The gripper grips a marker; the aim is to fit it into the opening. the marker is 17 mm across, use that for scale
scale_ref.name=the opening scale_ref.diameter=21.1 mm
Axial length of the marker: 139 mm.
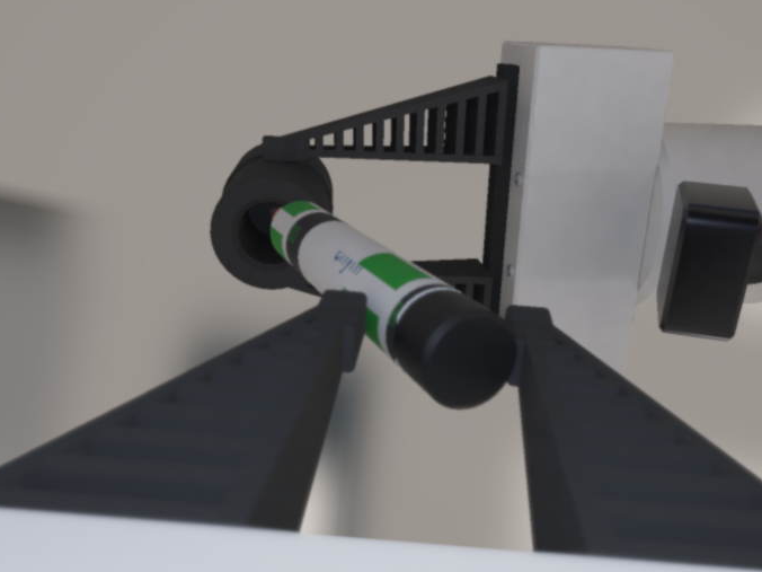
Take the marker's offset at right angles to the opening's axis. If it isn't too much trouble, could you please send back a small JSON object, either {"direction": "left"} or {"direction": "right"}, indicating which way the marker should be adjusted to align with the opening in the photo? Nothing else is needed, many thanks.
{"direction": "left"}

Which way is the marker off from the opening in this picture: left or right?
right

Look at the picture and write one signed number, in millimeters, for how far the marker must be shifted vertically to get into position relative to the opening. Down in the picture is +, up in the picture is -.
+9.6 mm

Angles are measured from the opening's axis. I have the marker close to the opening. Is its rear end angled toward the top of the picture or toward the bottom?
Top

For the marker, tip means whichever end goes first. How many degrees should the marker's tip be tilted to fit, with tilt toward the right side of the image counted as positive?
17.1°
